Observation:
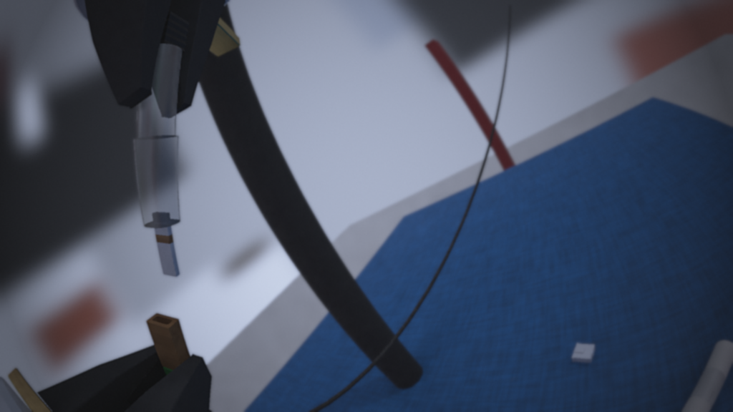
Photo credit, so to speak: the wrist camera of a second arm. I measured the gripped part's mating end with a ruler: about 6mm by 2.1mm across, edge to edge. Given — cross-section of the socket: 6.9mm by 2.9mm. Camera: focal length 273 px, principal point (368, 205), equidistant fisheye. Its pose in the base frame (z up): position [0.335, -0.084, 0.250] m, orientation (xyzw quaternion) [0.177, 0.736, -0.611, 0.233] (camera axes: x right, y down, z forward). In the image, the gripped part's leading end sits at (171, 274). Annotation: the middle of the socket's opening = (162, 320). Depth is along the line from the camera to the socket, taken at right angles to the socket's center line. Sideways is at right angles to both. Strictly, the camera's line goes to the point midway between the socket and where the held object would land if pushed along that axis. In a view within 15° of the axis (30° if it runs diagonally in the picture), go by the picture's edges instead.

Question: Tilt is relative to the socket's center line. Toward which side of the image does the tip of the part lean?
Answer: Right
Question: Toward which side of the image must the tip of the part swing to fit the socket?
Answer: Left
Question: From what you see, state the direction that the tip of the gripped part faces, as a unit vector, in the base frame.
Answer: [0.58, -0.01, -0.82]
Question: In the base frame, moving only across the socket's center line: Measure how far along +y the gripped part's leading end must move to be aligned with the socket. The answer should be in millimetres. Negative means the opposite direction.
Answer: 9
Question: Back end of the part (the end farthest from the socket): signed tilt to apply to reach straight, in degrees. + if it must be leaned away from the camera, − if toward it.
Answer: 2°
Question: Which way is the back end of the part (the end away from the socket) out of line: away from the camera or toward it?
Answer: Toward it
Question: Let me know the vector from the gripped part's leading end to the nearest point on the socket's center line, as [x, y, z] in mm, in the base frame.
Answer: [-0.4, 9.0, 0.3]
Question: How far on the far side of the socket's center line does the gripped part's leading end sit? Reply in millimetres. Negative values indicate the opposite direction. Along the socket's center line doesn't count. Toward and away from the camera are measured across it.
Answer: 6
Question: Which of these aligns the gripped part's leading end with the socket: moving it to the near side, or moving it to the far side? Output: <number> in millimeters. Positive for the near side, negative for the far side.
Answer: 6
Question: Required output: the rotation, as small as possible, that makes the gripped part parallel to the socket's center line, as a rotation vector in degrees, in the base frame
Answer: [3, 0, 2]
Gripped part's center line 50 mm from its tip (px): (157, 101)
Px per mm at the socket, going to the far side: 1.6
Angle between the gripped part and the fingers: 18°
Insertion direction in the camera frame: [-0.02, 0.99, 0.14]
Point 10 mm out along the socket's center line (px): (153, 289)
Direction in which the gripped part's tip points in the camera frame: [-0.02, 0.98, 0.20]
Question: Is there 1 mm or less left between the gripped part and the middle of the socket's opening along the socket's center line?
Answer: No
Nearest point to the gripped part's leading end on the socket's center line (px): (153, 285)
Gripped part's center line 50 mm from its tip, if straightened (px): (163, 102)
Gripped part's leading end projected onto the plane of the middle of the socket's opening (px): (178, 306)
